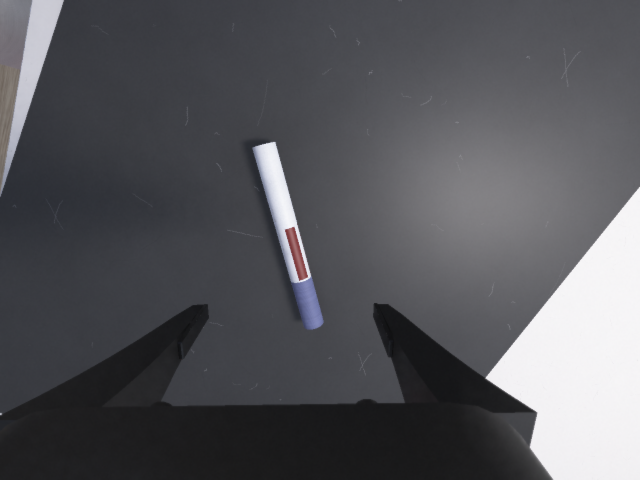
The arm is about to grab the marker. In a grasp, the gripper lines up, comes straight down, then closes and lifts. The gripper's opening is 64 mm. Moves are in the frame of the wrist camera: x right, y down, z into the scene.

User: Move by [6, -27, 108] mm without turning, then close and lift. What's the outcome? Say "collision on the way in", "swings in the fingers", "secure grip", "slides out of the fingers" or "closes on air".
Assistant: slides out of the fingers

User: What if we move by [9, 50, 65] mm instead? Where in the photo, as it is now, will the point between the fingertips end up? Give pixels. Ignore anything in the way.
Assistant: [315, 371]

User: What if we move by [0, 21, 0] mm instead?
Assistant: [291, 365]
